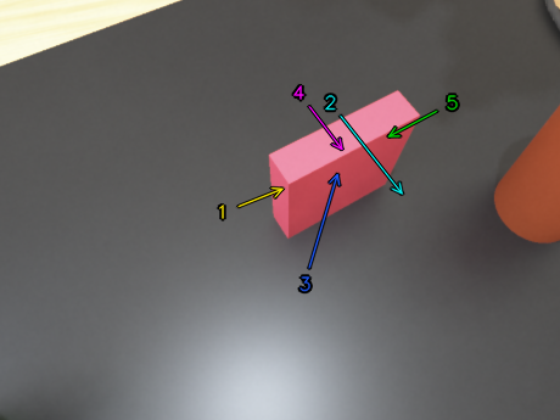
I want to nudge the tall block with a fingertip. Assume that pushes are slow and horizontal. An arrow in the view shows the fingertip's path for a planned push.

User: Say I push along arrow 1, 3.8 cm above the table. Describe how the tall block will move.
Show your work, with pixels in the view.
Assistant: The push goes from (238, 206) to (282, 189).
In the view, it goes mostly right.
The center of mass is at (337, 172). Projected to the push's height, it's at (339, 165).
The push's line passes through the center of mass.
Pushing right, through the center of mass, slides it with almost no turn.
Answer: It slides along with almost no turn.
